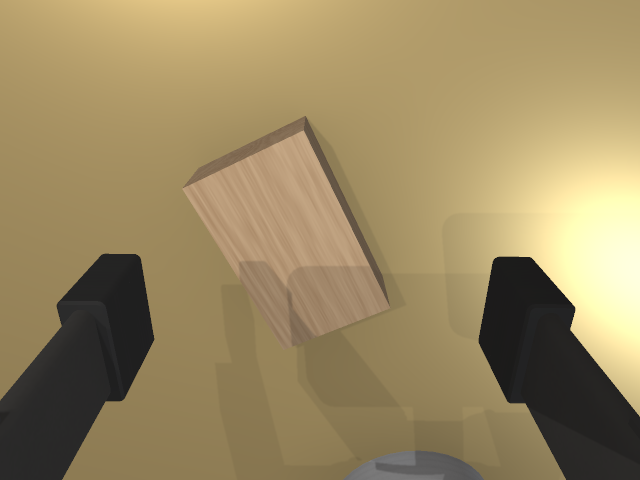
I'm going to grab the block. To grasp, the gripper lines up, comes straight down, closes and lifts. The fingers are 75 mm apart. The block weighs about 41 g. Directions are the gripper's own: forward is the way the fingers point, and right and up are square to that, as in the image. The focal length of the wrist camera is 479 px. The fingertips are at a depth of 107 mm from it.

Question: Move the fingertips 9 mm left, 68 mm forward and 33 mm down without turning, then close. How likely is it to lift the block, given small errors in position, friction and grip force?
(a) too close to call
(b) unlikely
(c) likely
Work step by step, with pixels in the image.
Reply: Open fingertips: (196, 278) and (392, 279)
Their height above the table: 8 mm
Way in: clear.
The fingers overlap it by 15 mm from their tips.
Width at the pads: 51 mm
Once gripped, the pads press on it about 10° from head-on.
Weight: about 41 g
Center of mass: (294, 237), 22 mm horizontally from the middle of where it's gripped
The pads can hold that.
Answer: c

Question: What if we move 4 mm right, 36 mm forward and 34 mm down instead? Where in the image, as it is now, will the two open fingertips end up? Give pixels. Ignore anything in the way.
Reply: (212, 329) and (444, 330)

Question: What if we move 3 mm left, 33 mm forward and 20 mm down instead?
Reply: (184, 296) and (432, 298)

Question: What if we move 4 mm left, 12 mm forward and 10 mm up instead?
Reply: (142, 234) and (458, 236)
